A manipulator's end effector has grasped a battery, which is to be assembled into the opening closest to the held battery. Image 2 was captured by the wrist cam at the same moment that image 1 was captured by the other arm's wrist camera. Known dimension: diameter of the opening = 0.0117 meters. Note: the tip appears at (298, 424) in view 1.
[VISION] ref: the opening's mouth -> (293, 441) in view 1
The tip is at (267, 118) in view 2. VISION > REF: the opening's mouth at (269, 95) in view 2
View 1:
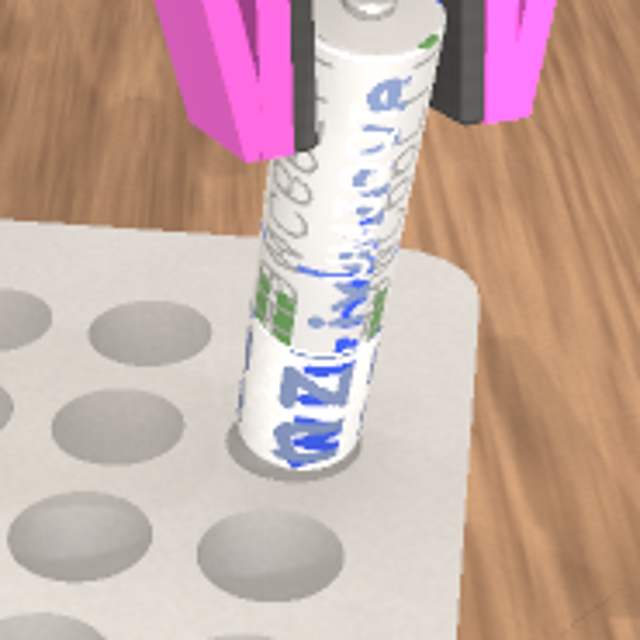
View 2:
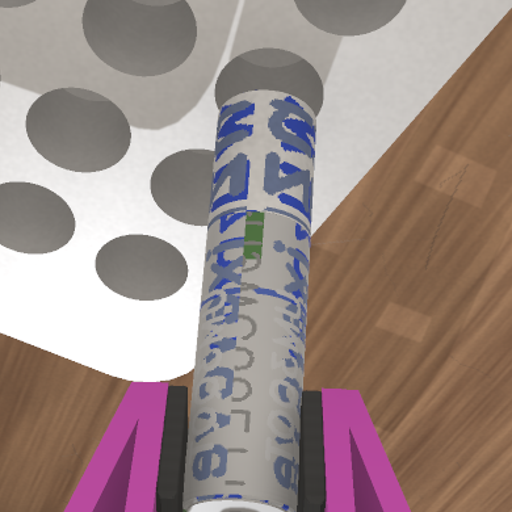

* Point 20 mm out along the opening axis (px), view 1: (298, 238)
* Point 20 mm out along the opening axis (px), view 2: (263, 222)
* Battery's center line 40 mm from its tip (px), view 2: (241, 474)
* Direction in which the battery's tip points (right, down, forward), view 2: [0.06, -0.91, 0.40]
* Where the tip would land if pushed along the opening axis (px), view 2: (268, 103)
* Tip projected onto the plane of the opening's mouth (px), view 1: (297, 448)

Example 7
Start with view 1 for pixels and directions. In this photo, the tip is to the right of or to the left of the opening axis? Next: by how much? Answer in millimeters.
0 mm

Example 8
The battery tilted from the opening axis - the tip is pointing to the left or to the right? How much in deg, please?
Left, 5.1 degrees

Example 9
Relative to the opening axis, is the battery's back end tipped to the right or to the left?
Right

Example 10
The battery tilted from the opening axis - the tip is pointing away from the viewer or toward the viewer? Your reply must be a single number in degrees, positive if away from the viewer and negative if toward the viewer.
15.3

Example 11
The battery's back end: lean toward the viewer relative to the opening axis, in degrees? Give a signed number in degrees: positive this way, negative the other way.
15.3

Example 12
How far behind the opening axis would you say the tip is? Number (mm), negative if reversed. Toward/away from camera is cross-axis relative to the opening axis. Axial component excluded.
-1
